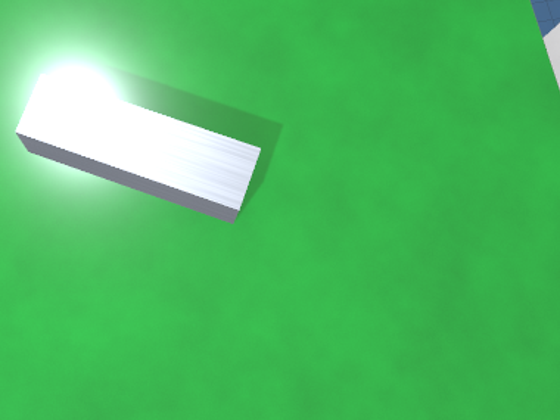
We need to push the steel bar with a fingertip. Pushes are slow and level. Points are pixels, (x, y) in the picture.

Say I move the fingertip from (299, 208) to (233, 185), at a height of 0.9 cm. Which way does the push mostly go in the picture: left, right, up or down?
left

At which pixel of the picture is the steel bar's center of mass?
(139, 150)

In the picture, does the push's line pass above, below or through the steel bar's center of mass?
Through it

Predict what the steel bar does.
It slides along with almost no turn.
